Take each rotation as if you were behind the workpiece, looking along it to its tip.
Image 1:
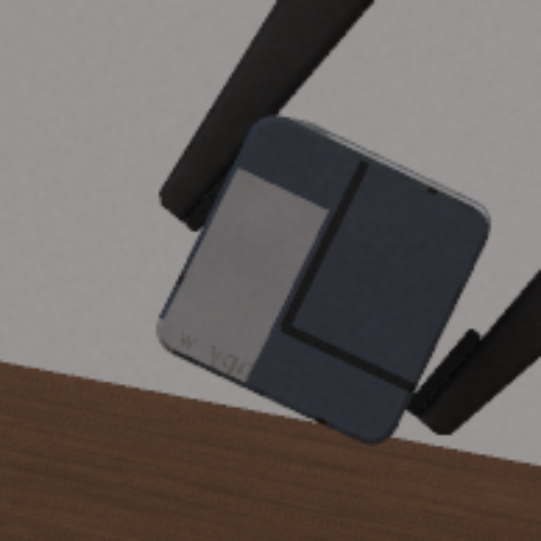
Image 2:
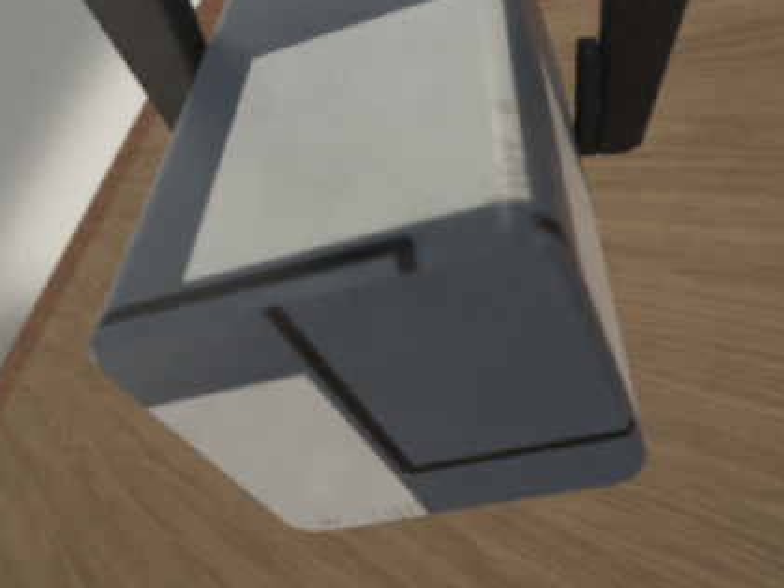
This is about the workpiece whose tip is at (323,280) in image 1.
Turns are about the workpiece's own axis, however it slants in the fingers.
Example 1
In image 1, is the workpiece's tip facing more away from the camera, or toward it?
toward
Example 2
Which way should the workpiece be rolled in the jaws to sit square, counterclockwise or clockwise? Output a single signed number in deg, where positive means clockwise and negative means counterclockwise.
-15
